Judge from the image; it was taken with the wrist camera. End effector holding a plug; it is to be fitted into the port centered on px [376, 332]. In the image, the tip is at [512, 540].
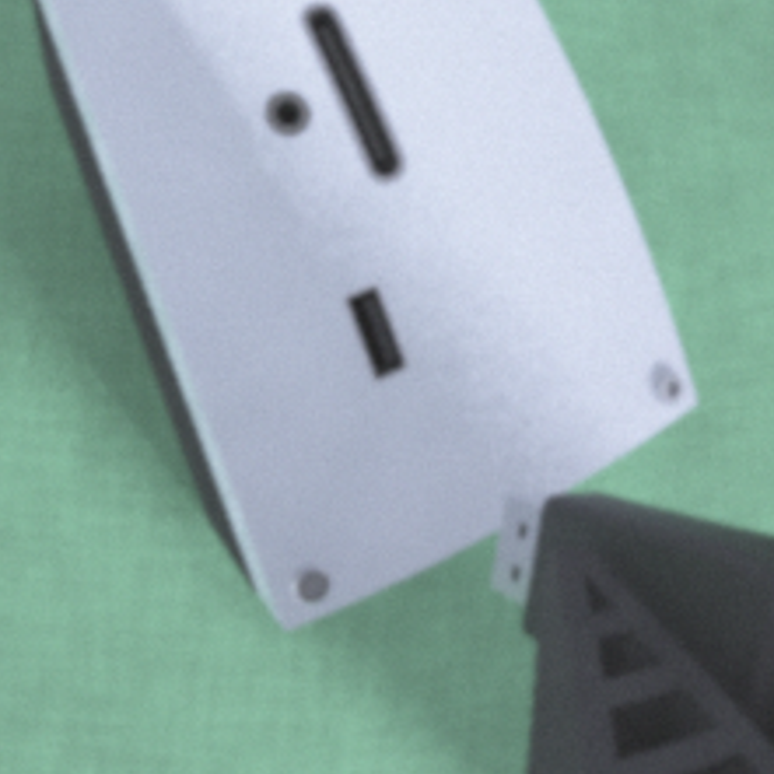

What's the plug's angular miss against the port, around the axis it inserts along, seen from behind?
26 degrees clockwise
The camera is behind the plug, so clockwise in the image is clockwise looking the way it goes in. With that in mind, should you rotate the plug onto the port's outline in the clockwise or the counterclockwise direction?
Rotate it in the counterclockwise direction.
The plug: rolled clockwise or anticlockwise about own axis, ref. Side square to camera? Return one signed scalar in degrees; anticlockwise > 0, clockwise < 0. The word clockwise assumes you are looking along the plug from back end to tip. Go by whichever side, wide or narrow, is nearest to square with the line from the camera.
23
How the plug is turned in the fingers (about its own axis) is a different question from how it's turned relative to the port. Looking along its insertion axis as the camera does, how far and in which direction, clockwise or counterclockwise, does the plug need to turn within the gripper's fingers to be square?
It needs to turn 4° counterclockwise in the fingers.
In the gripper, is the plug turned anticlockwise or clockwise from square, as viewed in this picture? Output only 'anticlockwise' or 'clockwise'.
clockwise
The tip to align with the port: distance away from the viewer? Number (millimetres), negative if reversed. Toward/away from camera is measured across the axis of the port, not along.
-18.9
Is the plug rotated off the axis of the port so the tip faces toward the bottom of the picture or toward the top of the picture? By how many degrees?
up, 2°
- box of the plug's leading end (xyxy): [489, 493, 534, 587]
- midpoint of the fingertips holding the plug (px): [615, 556]
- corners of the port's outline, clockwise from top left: [345, 298], [375, 285], [406, 366], [376, 380]
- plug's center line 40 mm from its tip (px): [727, 633]
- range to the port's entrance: 11.5 cm
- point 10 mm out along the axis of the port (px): [401, 329]
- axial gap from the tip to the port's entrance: 17.2 mm
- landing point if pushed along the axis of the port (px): [457, 518]
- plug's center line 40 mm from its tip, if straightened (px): [726, 617]
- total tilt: 2°
